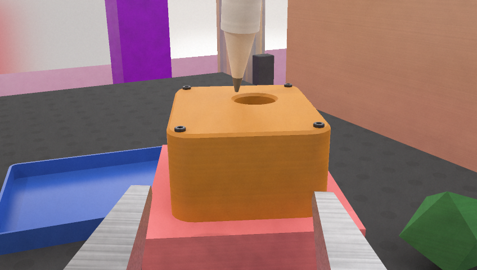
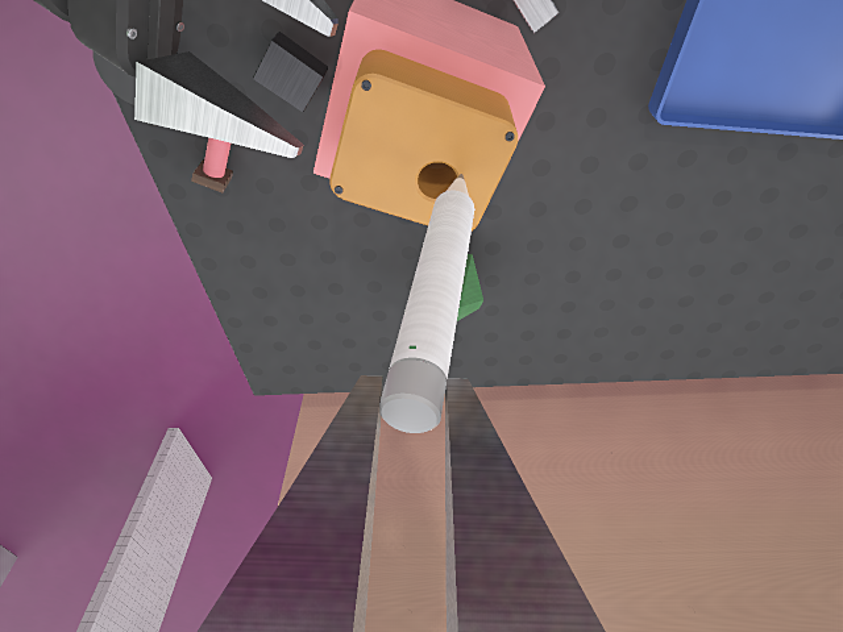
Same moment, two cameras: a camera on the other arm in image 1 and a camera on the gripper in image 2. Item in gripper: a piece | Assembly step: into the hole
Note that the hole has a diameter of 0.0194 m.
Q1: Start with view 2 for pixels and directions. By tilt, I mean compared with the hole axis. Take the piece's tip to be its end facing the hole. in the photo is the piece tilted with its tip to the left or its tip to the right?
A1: right

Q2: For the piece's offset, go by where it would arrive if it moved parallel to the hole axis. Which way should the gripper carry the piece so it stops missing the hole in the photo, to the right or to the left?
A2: It should carry it to the left.

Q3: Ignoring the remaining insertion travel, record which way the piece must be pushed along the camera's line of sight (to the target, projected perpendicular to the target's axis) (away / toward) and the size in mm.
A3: Away, 4 mm

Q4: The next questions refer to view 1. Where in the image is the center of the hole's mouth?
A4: (254, 98)

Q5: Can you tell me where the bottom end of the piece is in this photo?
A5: (236, 91)

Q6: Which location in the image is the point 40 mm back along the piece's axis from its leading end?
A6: (241, 7)

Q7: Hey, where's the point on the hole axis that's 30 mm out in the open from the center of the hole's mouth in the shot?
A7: (254, 33)

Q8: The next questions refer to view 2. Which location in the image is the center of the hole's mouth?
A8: (437, 182)

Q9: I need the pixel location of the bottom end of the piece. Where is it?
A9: (461, 175)

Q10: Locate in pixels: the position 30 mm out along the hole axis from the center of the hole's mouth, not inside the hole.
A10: (437, 215)

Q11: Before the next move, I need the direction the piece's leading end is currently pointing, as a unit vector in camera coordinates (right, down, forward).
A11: [0.16, -0.67, 0.72]

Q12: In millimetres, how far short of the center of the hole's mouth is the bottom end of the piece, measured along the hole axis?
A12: 1 mm

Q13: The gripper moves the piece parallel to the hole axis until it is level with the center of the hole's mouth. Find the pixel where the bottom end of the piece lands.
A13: (461, 174)

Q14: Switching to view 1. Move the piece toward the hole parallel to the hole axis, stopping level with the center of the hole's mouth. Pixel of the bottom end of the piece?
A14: (236, 94)
